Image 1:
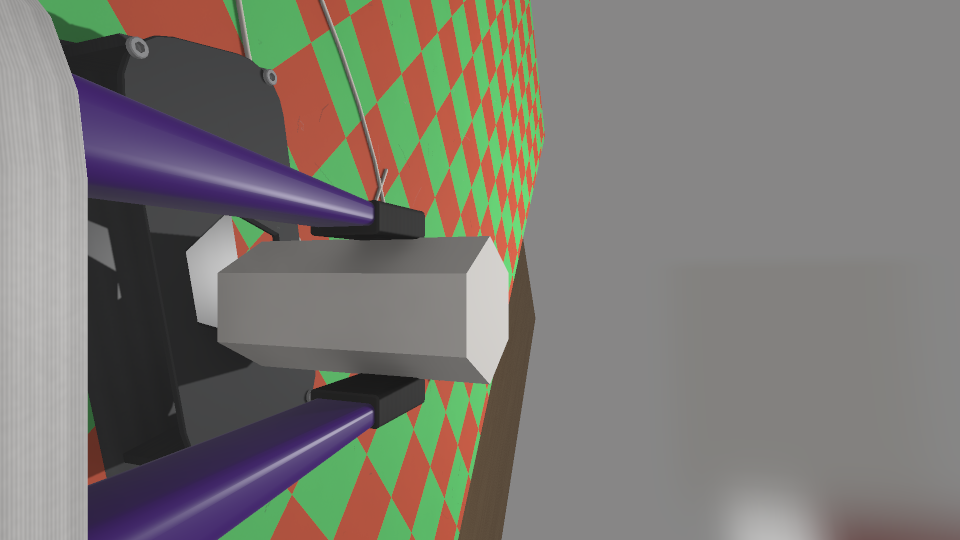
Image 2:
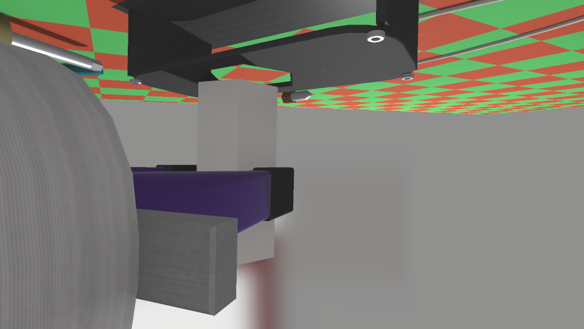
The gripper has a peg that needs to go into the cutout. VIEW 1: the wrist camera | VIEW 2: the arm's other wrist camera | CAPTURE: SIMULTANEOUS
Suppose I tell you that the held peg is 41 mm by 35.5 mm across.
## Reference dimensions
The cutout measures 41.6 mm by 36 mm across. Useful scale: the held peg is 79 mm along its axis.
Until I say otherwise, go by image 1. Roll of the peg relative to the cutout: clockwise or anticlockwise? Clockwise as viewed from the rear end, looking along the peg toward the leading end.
Clockwise
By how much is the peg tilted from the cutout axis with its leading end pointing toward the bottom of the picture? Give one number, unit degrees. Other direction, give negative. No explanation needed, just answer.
0
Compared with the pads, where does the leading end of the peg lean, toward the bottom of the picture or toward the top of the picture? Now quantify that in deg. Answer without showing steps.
0°
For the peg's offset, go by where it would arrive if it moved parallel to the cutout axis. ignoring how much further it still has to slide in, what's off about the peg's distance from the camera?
it's too far
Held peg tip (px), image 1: x=262, y=303
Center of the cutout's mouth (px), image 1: x=242, y=274
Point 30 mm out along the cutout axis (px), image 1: x=319, y=275
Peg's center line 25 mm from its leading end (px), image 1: x=325, y=305
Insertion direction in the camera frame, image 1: [-0.94, 0.00, 0.34]
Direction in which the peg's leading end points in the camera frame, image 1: [-0.94, 0.00, 0.34]
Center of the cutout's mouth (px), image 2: x=251, y=79
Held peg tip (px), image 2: x=238, y=89
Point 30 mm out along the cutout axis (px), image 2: x=249, y=144
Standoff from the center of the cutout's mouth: 3 mm
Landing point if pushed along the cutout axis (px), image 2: x=238, y=83
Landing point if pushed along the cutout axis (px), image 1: x=254, y=303
